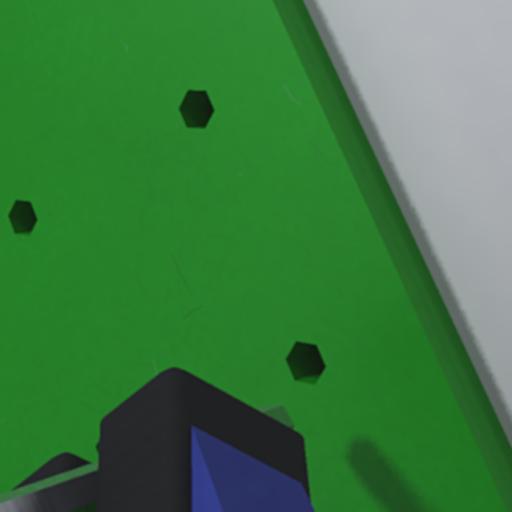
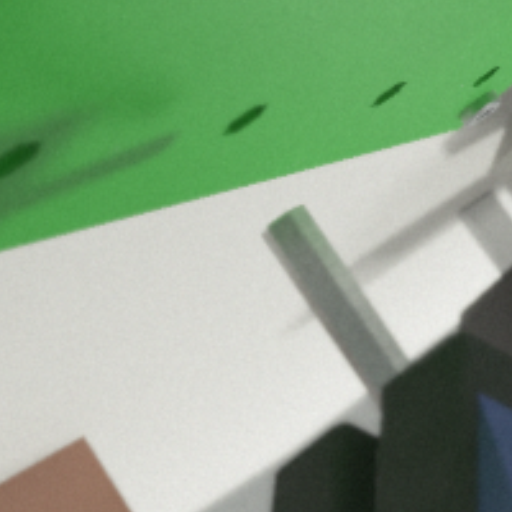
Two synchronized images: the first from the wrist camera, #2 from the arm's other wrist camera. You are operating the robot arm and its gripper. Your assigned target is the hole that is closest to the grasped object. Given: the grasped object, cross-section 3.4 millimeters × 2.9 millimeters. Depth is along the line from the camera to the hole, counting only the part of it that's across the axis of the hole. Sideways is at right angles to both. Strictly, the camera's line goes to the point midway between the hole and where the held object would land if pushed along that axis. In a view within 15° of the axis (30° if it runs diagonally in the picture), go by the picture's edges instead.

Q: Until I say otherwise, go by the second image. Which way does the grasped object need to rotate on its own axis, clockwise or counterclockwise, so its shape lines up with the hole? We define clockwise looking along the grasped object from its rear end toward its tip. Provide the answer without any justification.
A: clockwise

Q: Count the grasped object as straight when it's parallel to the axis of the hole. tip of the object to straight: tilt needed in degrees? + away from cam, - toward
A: +1.9°

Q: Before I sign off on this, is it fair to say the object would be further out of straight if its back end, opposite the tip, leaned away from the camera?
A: Yes

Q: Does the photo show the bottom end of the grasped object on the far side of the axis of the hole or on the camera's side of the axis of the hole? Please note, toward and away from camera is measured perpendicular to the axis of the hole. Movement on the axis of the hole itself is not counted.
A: camera's side

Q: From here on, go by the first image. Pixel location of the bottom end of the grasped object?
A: (276, 424)

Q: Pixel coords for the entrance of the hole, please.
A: (305, 362)

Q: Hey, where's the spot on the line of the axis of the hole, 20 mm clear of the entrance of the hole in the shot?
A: (159, 414)

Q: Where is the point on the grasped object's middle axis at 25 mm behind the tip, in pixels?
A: (64, 502)

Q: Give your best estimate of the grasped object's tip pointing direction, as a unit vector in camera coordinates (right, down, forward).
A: [0.57, 0.02, 0.82]

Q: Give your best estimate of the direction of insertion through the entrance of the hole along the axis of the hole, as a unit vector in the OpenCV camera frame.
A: [0.58, -0.01, 0.82]

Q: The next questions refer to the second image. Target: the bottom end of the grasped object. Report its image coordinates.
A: (281, 218)

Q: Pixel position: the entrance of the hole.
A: (245, 119)

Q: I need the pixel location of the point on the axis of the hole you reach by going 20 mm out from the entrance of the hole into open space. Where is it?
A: (421, 369)

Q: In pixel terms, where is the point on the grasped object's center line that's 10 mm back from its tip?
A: (371, 350)

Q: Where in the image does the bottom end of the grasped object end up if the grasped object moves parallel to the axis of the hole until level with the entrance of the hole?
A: (216, 125)

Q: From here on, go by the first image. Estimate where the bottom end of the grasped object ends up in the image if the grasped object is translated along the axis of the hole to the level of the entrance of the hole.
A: (324, 404)

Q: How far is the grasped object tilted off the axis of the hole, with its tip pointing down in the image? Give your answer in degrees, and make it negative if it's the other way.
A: 1.4
